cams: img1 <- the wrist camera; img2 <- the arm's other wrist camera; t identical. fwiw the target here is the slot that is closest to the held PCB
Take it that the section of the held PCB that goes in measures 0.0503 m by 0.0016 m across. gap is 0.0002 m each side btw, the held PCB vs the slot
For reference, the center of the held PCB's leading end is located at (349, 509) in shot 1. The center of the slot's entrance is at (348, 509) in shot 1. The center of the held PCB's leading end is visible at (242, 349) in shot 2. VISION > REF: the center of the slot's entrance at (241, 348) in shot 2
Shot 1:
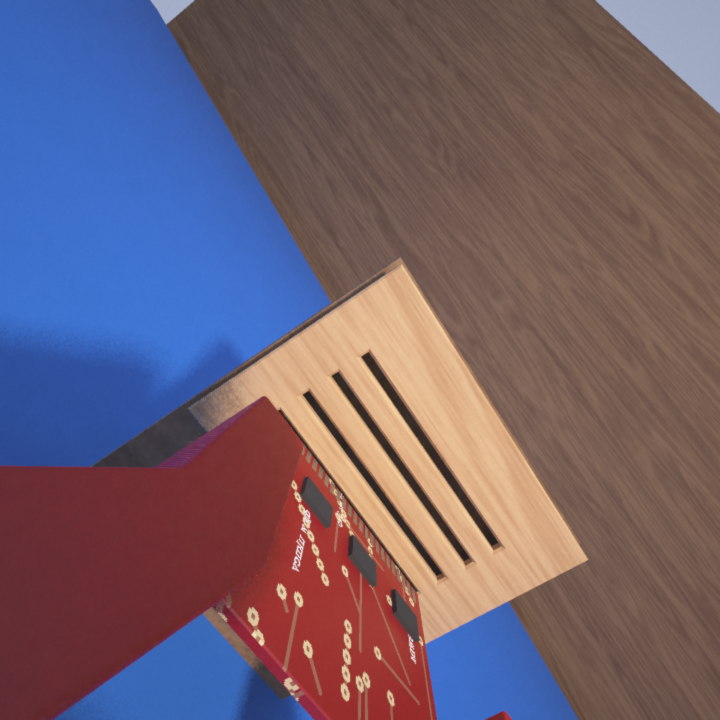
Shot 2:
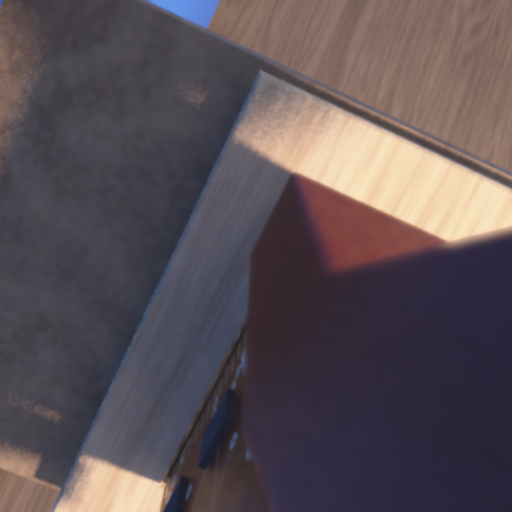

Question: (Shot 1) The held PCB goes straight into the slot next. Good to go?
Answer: Yes. It's lined up and straight, so slide it straight in.
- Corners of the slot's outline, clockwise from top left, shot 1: (272, 416), (280, 411), (417, 592), (410, 596)
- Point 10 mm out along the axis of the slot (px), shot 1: (346, 541)
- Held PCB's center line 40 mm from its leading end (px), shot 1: (336, 717)
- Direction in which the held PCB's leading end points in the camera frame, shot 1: [0.01, -0.24, 0.97]
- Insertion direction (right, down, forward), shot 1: [0.01, -0.24, 0.97]
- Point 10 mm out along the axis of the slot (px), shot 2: (238, 396)
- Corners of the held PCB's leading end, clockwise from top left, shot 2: (317, 192), (329, 197), (176, 486), (166, 482)
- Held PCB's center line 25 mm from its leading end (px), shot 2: (233, 496)
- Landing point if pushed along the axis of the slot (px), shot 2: (242, 348)
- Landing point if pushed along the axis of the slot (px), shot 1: (349, 508)
